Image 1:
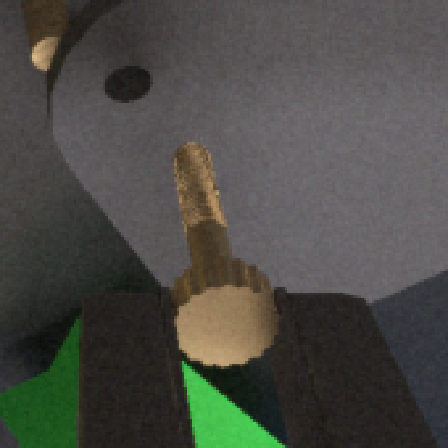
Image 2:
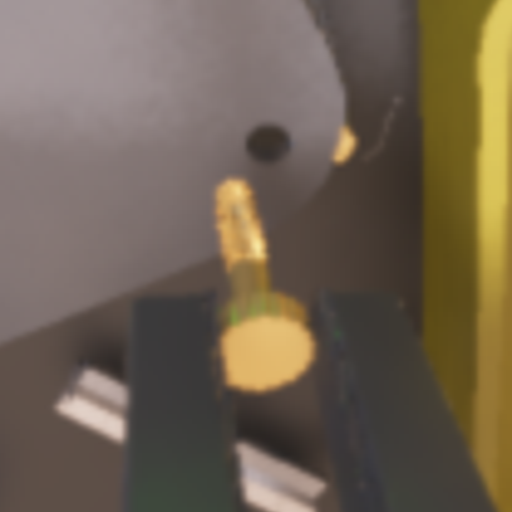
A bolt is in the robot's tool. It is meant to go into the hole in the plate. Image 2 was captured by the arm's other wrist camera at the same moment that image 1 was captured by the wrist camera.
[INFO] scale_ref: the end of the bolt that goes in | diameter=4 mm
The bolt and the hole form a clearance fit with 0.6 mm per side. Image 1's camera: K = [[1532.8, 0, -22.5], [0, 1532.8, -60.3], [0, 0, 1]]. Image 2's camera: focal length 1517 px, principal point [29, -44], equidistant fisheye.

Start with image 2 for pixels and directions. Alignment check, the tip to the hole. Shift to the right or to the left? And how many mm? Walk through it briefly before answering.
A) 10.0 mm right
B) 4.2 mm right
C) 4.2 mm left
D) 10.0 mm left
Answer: Tip at [233, 195], hole at [268, 143]
Gap along the axis ≈ 11.7 mm
Pushed straight in, it lands at [230, 141]
Its miss has a component of 37.6 px to the left
Scale that way ≈ 8.85 px/mm
Offset = 37.6 / 8.85 = 4.2 mm
So: B
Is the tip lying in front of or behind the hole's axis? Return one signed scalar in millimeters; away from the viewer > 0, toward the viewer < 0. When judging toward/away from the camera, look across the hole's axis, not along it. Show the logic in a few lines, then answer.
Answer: Image 2: tip at [233, 195], hole at [268, 143]
Image 1: tip at [190, 157], hole at [128, 84]
Let g be the gap along the axis, d the offset away from image 2's camera, and s the offset to the right in image 2
s ≈ -4.2 mm
In image 2 it looks 5.1 mm out along the axis: 0.49 g + 0.87 d + 0.02 s = 5.1
In image 1 it looks 8.8 mm out along the axis: 0.68 g - 0.73 d - 0.1 s = 8.8
Solving: g = 11.7 mm, d = -0.6 mm
So: -0.6
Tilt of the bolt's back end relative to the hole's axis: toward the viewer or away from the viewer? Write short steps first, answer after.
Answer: Tip at [233, 195]
20 mm back along its center line: [257, 322]
If it were straight, that would be at [238, 303]
The difference has a component of 21.8 px away from the viewer
At about 8.38 px/mm, that's 21.8 / 8.38 = 2.6 mm
Its back end leans asin(2.6 / 20) = 7° that way, so its tip points toward the viewer
So: away
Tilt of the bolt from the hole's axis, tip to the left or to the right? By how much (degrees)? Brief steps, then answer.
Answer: Tip at [233, 195]
20 mm back along its center line: [257, 322]
If it were straight, that would be at [238, 303]
The difference has a component of 17.2 px to the right
At about 10.52 px/mm, that's 17.2 / 10.52 = 1.6 mm
Its back end leans asin(1.6 / 20) = 5° that way, so its tip points to the left
So: 5° left
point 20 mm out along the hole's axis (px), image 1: [165, 219]
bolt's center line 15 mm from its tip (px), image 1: [211, 255]
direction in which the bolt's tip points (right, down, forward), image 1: [-0.01, -0.49, 0.87]
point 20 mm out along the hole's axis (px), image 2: [277, 239]
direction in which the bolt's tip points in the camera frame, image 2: [-0.01, -0.49, 0.87]
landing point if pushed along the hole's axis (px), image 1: [167, 81]
